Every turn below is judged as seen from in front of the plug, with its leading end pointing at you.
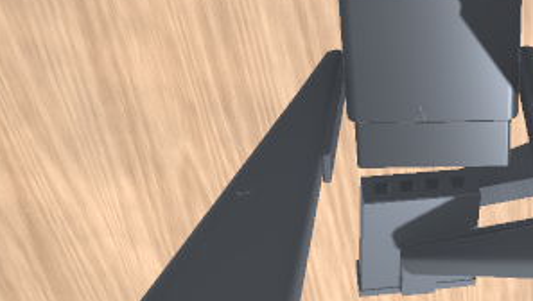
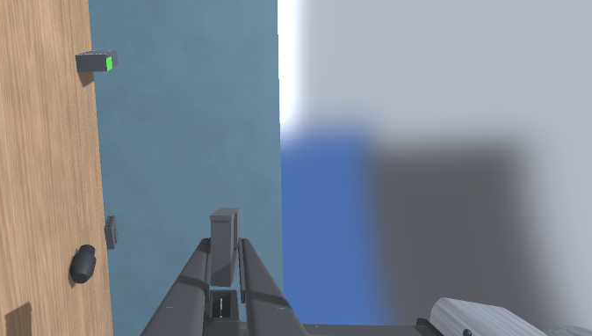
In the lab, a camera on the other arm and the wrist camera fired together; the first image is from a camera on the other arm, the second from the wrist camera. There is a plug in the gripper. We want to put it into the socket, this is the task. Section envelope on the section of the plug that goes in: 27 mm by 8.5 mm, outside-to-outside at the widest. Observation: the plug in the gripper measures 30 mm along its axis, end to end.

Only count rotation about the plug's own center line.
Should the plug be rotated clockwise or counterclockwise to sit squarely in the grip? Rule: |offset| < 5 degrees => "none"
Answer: Clockwise
